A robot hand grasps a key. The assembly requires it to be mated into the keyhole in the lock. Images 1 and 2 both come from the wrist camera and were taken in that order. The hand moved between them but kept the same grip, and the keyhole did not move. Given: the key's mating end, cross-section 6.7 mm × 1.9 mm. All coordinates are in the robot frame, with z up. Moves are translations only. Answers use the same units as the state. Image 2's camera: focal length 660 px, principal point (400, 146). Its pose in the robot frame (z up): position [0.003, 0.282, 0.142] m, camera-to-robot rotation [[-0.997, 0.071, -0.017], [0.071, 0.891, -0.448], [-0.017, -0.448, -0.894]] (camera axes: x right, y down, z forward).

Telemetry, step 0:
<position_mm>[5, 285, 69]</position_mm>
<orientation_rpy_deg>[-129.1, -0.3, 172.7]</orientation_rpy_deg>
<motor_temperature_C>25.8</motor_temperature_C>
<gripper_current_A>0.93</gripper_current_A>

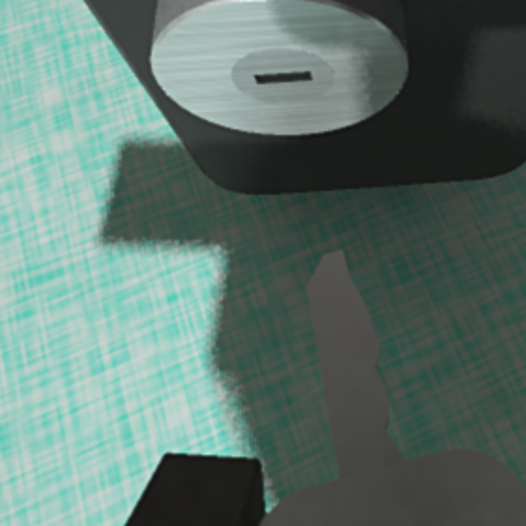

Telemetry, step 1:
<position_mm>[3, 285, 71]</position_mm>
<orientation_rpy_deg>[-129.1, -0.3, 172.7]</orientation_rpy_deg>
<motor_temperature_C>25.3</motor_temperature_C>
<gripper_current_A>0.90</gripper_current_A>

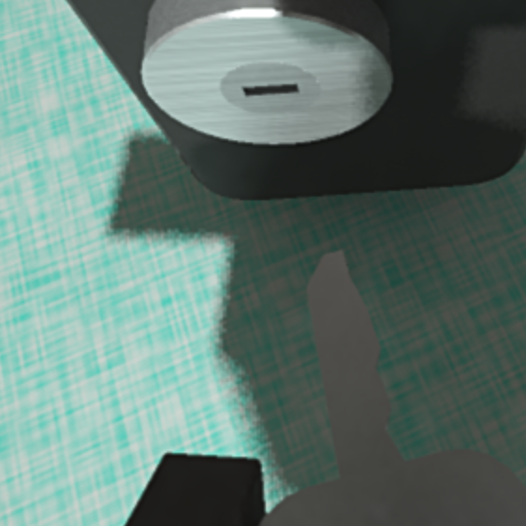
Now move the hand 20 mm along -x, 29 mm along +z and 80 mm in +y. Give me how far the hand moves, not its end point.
[-20, 80, 29]
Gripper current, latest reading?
0.90 A
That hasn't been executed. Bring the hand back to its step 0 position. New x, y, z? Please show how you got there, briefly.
Now at [3, 285, 71]
Move by [2, 0, -2]
x: 3 + 2 = 5
y: 285 + 0 = 285
z: 71 - 2 = 69
=> [5, 285, 69]
